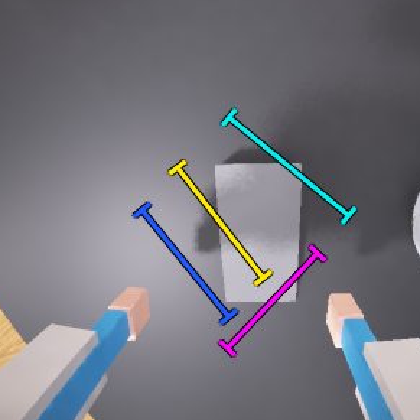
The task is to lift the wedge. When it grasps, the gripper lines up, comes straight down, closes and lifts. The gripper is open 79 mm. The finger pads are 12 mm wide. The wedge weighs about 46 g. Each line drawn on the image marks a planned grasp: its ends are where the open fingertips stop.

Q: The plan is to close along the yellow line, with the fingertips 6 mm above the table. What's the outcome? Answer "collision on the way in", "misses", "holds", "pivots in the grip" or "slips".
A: collision on the way in
